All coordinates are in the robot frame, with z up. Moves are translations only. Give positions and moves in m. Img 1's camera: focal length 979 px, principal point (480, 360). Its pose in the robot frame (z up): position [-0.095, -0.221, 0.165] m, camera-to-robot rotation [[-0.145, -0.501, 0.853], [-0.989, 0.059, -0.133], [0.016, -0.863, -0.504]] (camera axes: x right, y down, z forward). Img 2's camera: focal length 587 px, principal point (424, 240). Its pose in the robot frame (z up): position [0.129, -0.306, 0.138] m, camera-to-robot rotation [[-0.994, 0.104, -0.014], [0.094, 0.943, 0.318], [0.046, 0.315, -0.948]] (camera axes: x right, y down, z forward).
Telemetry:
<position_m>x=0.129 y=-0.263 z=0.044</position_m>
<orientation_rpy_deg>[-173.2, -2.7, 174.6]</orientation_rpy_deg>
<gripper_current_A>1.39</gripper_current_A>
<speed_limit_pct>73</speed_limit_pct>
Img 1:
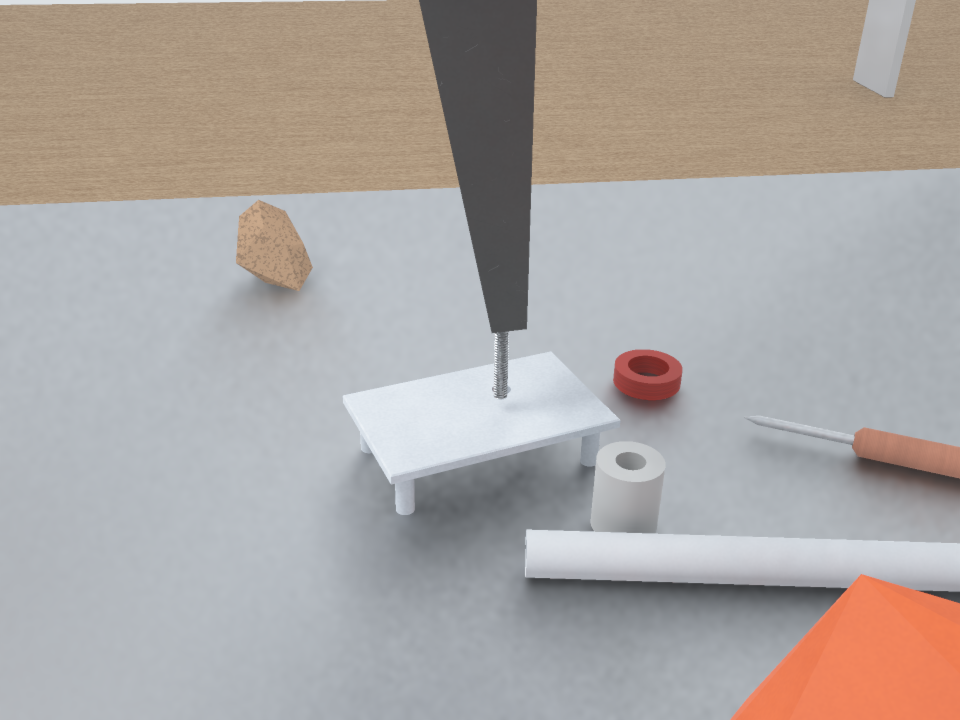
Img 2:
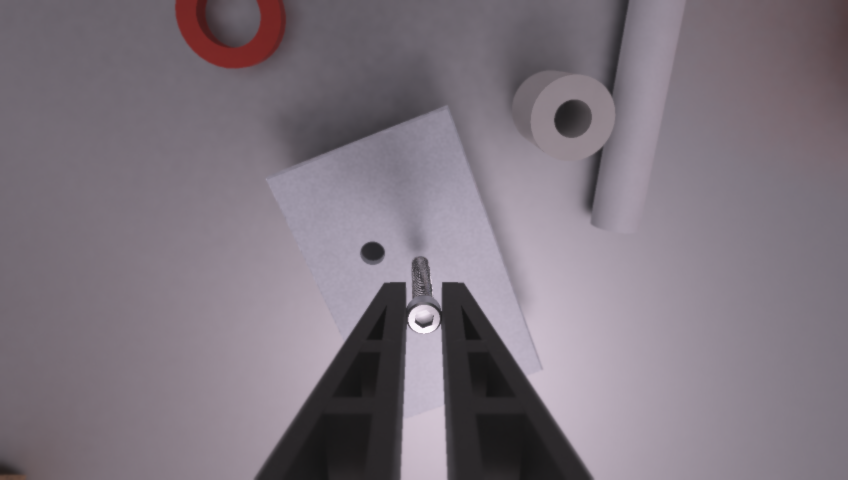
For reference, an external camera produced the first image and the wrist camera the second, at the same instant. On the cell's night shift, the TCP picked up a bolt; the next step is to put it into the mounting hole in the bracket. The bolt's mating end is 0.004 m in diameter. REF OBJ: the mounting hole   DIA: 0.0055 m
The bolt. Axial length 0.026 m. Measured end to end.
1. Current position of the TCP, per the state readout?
x=0.129 y=-0.263 z=0.044
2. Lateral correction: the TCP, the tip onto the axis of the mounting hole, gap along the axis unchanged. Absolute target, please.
x=0.139 y=-0.265 z=0.044
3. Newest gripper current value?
1.39 A
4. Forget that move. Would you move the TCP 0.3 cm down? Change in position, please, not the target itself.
x=0.000 y=0.000 z=-0.003
